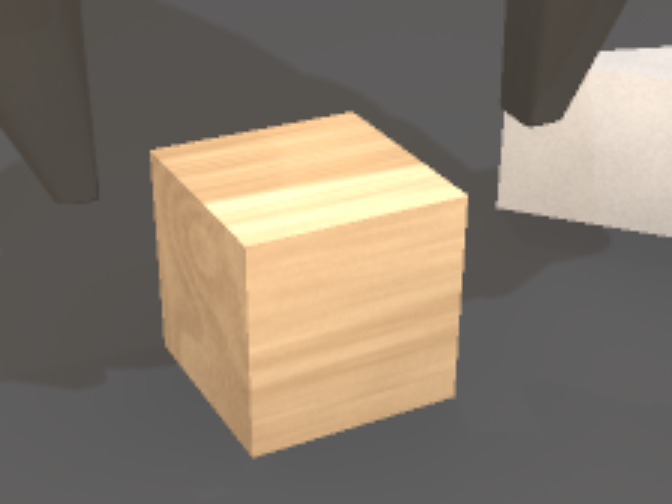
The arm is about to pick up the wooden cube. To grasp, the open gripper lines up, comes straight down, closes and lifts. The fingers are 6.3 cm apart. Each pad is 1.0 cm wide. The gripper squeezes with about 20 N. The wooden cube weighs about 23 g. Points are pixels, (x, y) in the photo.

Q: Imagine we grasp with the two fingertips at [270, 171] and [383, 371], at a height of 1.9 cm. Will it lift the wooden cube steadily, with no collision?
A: Yes
